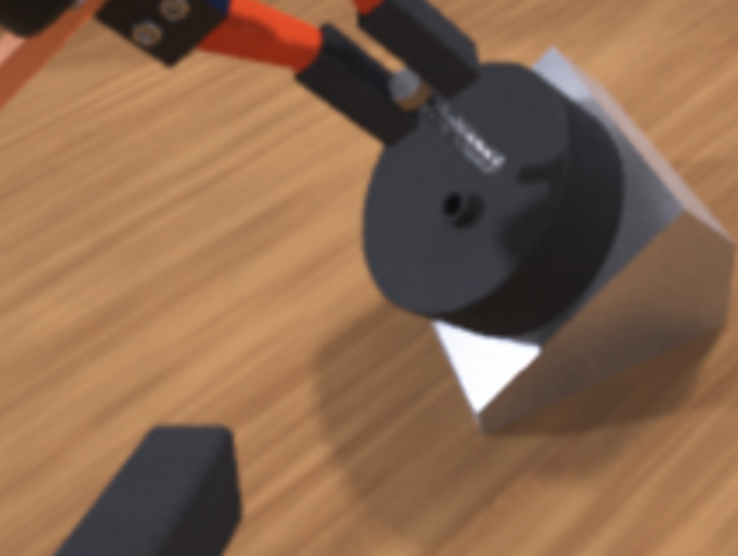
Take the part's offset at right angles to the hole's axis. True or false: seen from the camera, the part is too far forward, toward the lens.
True

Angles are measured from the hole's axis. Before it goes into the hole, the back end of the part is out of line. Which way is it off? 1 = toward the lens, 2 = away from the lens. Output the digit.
1

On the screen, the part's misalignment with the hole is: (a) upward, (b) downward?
(a) upward

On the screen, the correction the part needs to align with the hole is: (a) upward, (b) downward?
(b) downward

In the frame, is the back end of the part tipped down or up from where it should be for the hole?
up

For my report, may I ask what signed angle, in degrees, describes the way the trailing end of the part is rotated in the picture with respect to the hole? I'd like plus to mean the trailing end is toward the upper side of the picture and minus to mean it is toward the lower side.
+8°

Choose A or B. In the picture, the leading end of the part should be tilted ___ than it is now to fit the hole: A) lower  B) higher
B
